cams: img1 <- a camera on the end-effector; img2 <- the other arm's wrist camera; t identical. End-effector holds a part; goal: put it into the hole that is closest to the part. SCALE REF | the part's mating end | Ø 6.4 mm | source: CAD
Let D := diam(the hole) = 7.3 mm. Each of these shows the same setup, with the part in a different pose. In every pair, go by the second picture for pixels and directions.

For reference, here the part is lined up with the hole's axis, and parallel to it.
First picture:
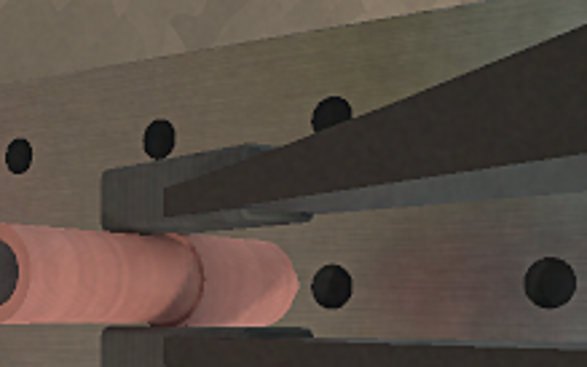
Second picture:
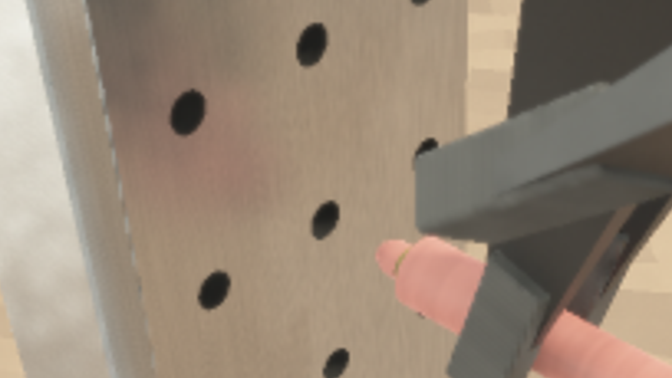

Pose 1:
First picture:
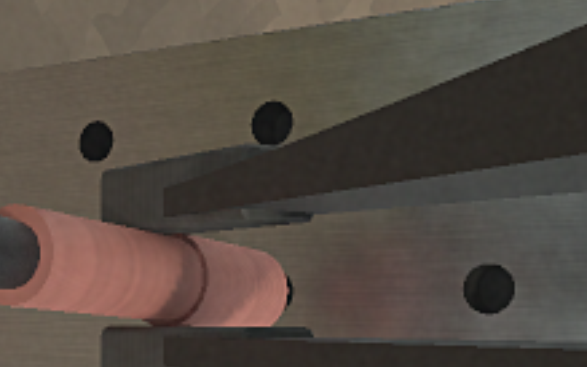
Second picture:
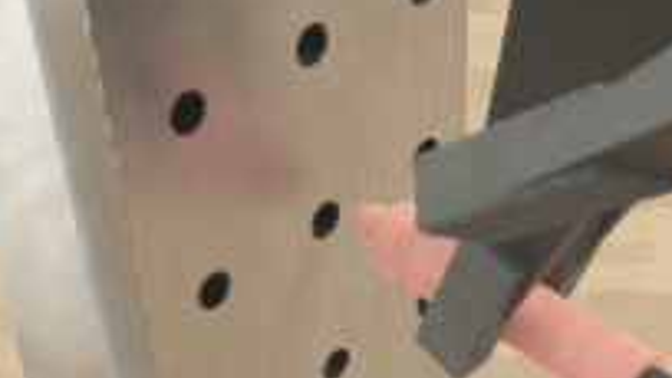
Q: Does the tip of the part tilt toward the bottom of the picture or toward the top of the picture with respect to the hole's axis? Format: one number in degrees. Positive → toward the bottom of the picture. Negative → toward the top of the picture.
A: -2.7
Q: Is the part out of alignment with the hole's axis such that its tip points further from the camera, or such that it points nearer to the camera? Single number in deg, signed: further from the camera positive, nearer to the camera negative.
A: 2.1
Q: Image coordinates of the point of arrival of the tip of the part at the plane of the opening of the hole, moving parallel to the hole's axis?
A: (327, 197)
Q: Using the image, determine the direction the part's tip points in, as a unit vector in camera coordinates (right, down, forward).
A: [-0.69, -0.53, 0.50]

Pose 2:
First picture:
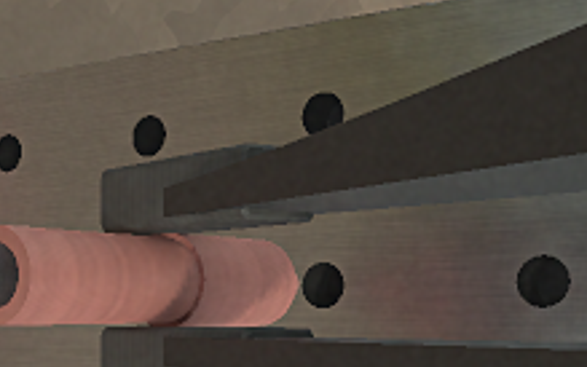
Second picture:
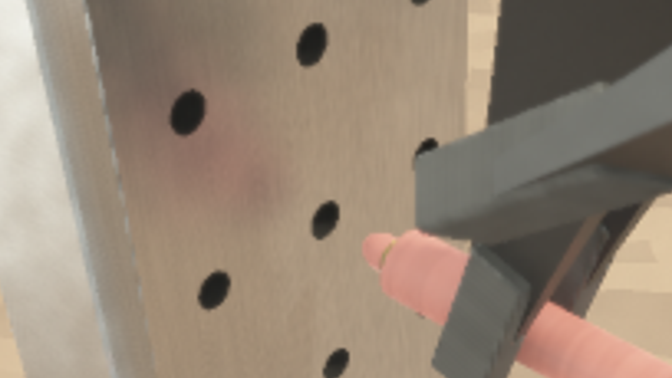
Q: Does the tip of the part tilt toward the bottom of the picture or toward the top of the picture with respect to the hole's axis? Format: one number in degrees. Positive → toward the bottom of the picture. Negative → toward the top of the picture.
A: 0.3
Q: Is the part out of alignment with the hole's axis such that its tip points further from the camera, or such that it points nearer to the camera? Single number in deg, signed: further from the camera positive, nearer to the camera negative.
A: -0.3
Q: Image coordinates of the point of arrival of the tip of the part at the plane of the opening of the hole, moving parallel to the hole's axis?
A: (325, 221)
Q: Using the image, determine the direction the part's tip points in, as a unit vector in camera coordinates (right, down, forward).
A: [-0.73, -0.49, 0.47]
